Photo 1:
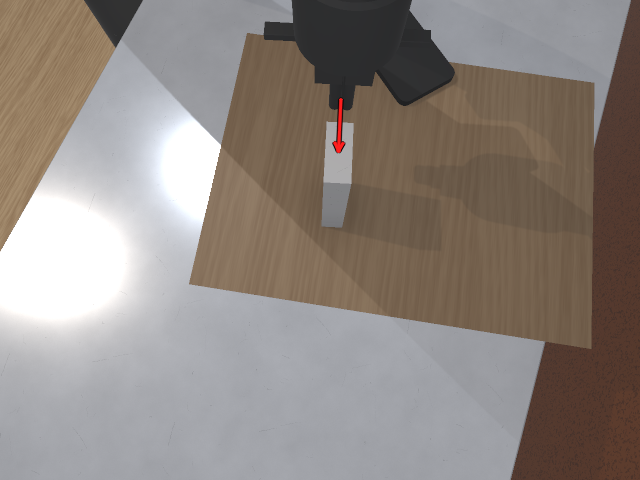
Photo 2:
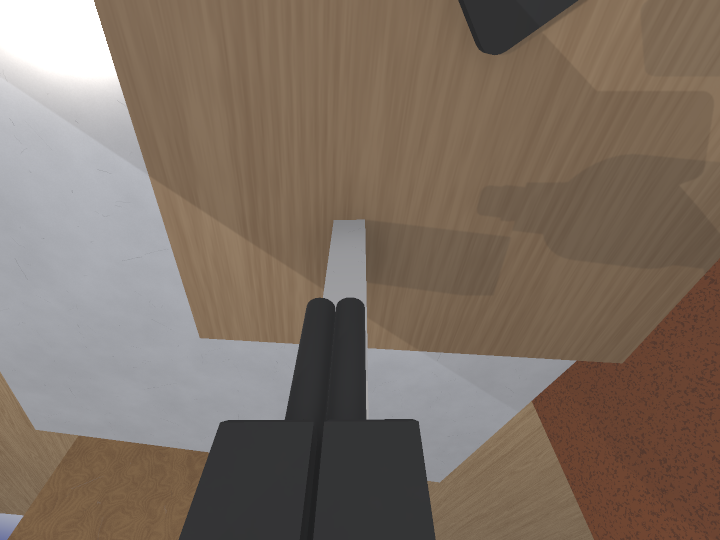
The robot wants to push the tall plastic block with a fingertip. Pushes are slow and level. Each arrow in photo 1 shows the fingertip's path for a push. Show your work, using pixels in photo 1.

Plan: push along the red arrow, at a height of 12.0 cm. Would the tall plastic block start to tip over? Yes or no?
Center of mass: (335, 181)
Path: (340, 99) to (338, 151)
The push is 12.0 cm up, and the edge of the base is 2.6 cm past the center of mass.
Tipping takes table friction over about 0.2, and most tables have more.
Answer: Yes
